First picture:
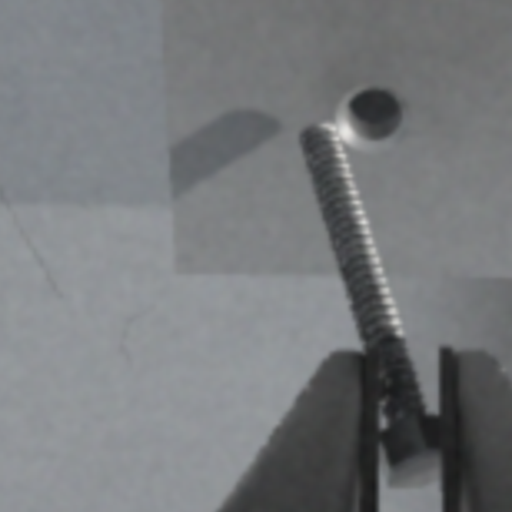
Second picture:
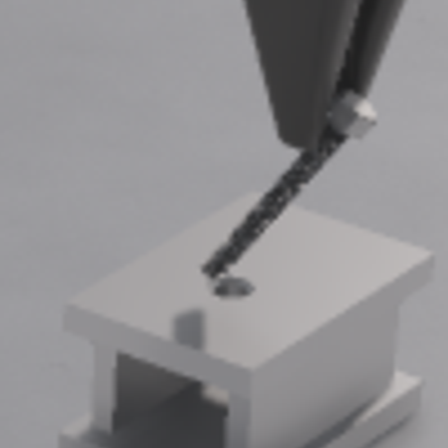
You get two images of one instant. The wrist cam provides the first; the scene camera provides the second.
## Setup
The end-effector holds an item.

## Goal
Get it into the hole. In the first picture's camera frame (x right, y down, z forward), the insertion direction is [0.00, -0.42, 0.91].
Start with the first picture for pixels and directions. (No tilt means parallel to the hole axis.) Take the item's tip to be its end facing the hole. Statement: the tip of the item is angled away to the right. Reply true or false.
false
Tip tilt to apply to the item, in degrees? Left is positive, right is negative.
-19°
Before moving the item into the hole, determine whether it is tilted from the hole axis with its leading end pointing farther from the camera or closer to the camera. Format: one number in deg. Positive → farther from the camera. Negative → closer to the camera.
-30
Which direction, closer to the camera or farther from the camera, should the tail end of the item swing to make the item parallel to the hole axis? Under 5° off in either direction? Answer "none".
closer
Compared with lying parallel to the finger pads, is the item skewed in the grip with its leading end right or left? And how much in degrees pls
left, 16°
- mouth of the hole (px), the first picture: [373, 118]
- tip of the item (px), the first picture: [317, 132]
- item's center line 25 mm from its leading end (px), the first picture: [417, 448]
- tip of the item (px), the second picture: [209, 273]
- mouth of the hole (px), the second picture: [230, 287]
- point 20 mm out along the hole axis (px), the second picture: [241, 126]
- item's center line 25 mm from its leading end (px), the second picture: [350, 116]
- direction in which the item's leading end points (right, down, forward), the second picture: [-0.57, 0.66, 0.49]
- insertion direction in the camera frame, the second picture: [-0.01, 0.87, 0.50]
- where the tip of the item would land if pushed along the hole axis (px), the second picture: [208, 298]
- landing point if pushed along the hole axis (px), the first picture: [319, 114]
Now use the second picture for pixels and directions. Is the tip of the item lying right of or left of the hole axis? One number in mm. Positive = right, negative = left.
-2.4
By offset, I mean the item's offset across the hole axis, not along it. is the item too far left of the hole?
yes
